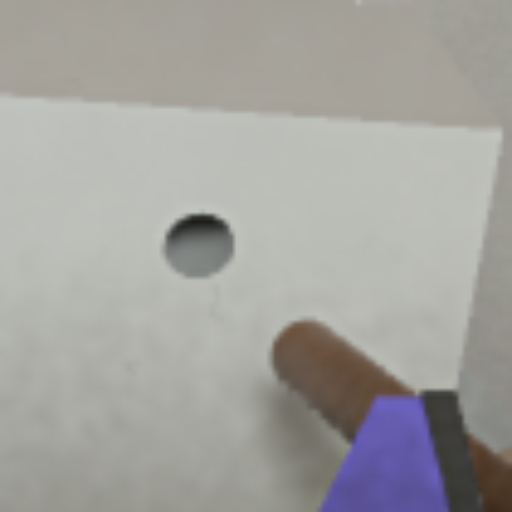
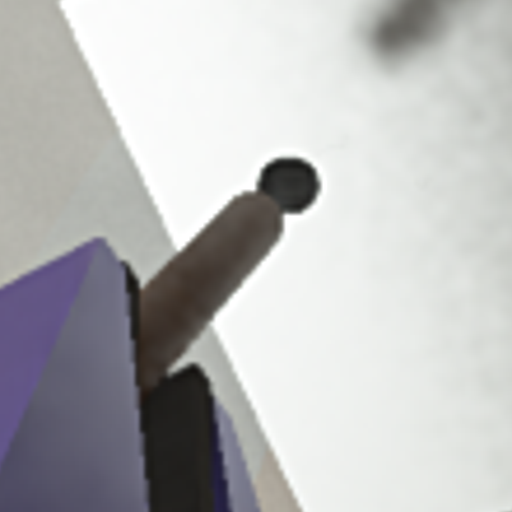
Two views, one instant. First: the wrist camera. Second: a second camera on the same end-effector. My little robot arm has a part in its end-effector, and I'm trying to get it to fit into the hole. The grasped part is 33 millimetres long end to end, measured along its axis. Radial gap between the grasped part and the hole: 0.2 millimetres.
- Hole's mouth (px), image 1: (199, 246)
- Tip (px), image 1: (305, 354)
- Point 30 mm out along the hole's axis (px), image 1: (267, 461)
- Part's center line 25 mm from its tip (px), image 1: (480, 497)
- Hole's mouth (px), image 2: (288, 185)
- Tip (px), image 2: (252, 223)
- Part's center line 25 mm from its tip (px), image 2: (138, 346)
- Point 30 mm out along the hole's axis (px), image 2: (276, 360)
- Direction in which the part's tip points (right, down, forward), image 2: [0.30, -0.37, 0.88]
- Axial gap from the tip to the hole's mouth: 1.68 cm
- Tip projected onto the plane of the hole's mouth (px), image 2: (261, 136)
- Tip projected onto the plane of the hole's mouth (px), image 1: (263, 245)
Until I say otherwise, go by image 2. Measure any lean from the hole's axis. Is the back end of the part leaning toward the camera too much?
Yes
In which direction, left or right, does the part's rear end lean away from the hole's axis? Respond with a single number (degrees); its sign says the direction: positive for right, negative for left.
-14
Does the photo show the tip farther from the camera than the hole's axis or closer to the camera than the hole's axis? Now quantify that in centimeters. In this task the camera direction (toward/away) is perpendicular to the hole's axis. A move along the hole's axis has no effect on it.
Closer, 0.38 cm
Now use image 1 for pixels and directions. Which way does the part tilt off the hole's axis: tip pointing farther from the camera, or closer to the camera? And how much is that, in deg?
Farther, 5 deg
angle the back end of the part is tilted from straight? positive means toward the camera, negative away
+5°
